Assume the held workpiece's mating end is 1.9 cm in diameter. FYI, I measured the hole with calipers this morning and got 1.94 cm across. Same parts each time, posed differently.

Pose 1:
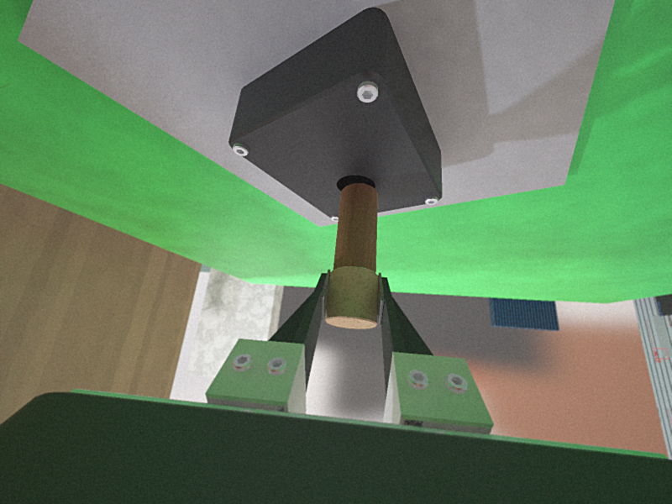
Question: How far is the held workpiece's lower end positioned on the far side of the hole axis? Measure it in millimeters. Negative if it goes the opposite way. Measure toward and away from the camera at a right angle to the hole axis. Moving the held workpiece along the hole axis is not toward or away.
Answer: 4.1
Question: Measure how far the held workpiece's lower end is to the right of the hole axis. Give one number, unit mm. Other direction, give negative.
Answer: 2.1
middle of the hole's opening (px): [355, 186]

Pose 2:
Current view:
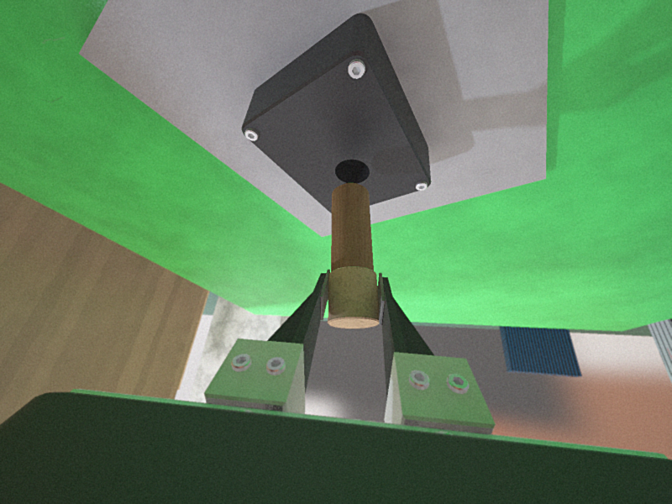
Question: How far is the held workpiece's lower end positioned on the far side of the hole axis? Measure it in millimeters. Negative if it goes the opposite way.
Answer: -4.9
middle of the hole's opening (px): [352, 172]

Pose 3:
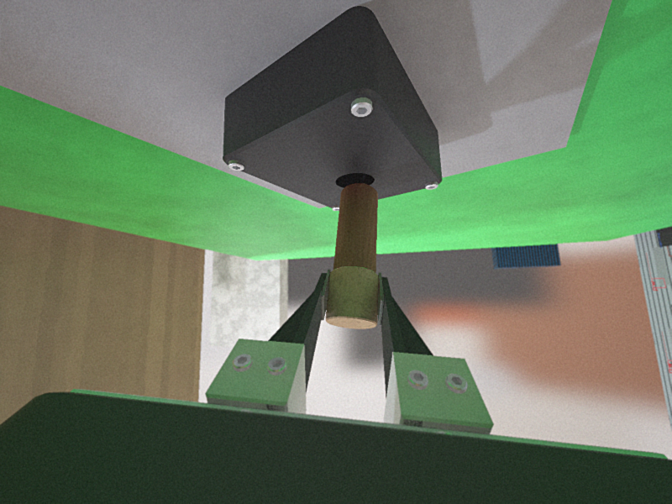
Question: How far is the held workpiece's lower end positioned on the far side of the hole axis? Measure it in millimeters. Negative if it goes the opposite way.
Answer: 5.1
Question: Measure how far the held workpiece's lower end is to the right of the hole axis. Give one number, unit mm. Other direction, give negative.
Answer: 2.1
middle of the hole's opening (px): [354, 181]

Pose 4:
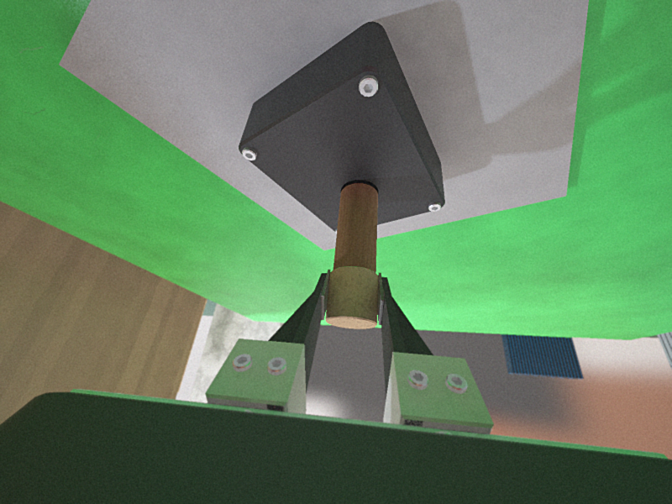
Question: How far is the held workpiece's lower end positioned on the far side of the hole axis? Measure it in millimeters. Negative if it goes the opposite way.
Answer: 0.0
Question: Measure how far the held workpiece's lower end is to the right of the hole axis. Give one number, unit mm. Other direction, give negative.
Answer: 0.0
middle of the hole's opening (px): [359, 192]

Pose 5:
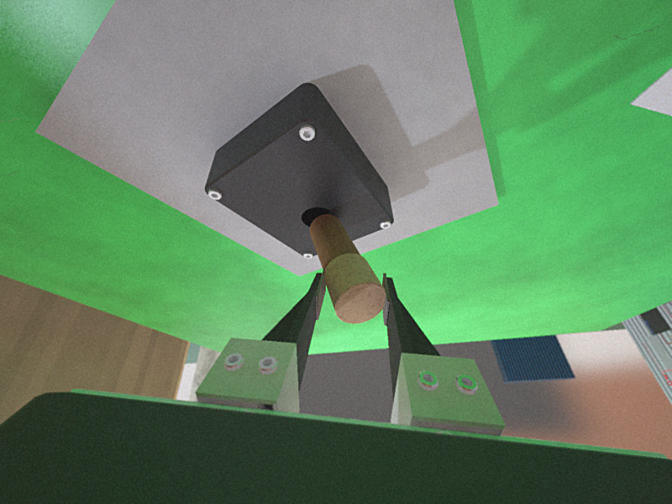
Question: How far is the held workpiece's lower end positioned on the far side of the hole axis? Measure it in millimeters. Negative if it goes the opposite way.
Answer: 4.1
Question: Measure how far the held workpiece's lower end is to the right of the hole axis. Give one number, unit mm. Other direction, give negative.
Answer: 4.1
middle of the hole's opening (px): [318, 218]

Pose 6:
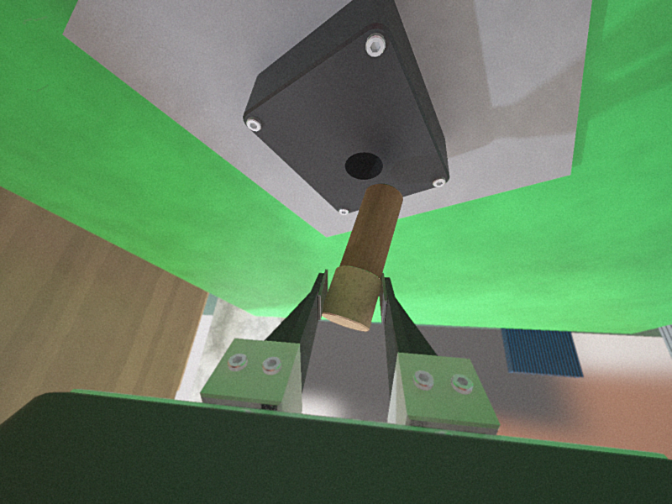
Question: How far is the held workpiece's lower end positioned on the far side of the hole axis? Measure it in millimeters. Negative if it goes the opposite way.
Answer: 4.6
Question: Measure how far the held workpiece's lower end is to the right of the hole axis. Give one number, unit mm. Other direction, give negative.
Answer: 11.1
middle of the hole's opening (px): [363, 166]

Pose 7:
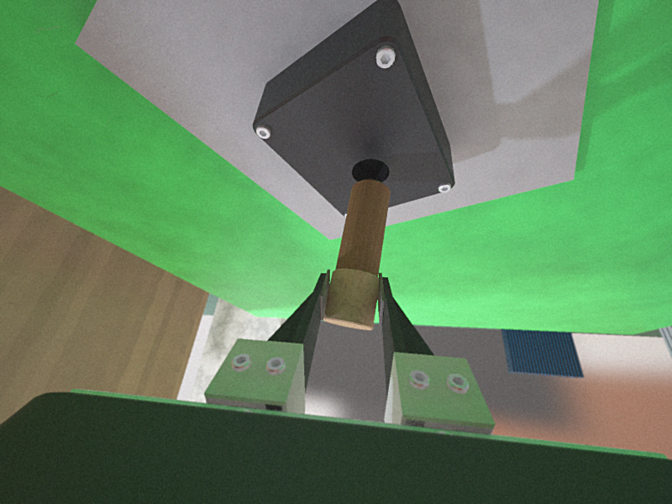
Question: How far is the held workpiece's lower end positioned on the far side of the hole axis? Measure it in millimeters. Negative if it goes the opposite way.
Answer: -1.8
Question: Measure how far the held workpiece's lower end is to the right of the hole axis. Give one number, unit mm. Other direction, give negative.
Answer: 0.8
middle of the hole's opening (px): [370, 172]

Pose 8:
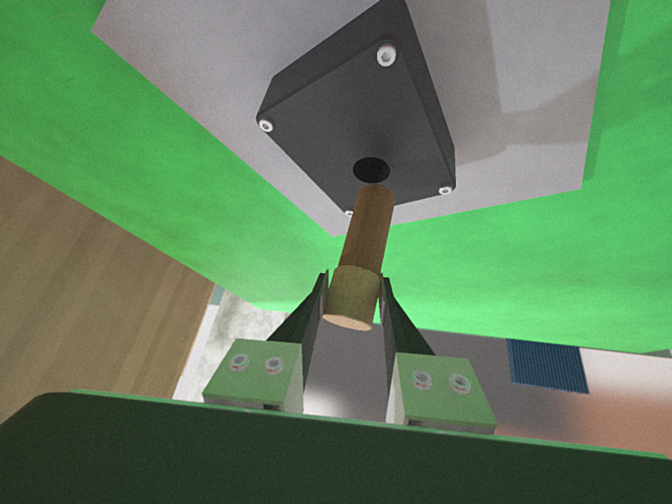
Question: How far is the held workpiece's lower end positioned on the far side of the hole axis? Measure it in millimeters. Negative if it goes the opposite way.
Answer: 2.8
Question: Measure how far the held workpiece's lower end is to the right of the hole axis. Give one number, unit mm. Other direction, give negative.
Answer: 4.5
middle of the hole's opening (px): [371, 171]
